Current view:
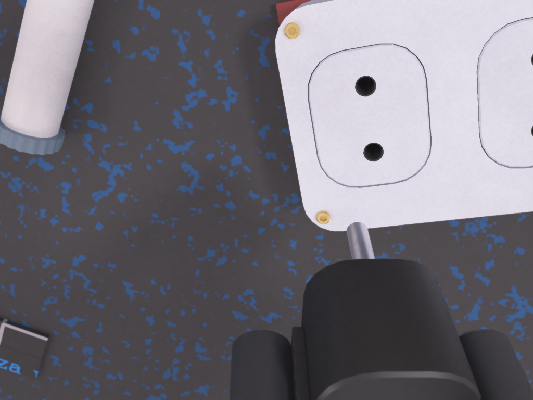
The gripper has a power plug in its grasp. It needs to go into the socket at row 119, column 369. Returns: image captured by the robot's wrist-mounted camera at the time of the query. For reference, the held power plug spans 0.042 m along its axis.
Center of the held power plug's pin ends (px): x=351, y=261
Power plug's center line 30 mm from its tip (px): x=375, y=379
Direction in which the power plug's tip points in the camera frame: [-0.01, -0.60, 0.80]
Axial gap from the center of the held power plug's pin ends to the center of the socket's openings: 42.5 mm
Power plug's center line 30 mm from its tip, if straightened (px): x=352, y=350
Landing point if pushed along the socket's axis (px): x=351, y=187
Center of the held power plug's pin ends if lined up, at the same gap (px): x=376, y=176
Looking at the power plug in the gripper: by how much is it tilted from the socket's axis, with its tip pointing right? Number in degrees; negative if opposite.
-7
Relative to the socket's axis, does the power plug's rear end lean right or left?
Right
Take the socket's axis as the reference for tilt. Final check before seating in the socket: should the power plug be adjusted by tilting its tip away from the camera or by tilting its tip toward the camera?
It should be adjusted by tilting its tip 14° away from the camera.
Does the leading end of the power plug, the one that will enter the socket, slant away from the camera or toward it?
toward
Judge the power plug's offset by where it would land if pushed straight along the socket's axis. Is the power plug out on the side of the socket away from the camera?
Yes
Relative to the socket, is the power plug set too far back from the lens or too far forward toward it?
Too far back from the lens, 20.0 mm.
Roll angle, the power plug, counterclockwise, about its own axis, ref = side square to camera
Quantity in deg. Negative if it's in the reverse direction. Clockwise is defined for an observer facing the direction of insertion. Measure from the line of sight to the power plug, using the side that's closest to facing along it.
-14
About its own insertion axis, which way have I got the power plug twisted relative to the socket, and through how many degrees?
Clockwise, through 12 degrees.
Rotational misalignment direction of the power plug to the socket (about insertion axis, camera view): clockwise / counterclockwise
clockwise
